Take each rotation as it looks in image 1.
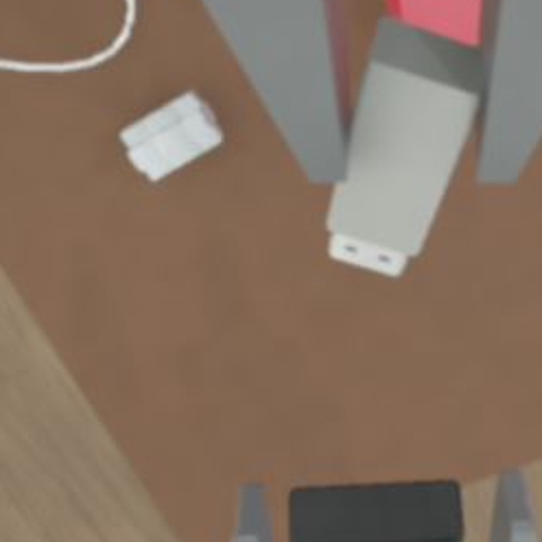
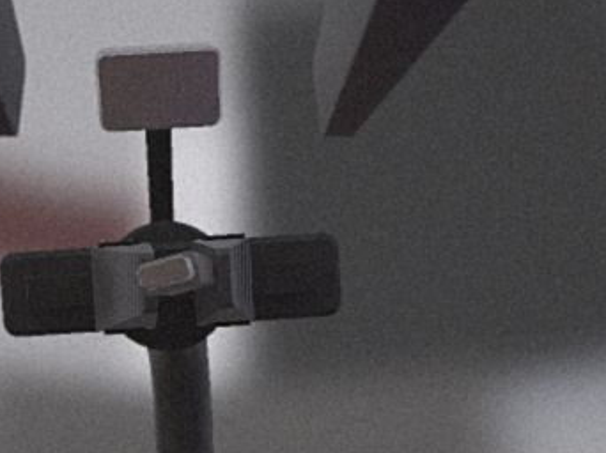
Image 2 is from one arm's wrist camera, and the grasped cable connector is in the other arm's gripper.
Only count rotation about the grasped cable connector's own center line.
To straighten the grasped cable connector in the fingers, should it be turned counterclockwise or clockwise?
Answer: counterclockwise
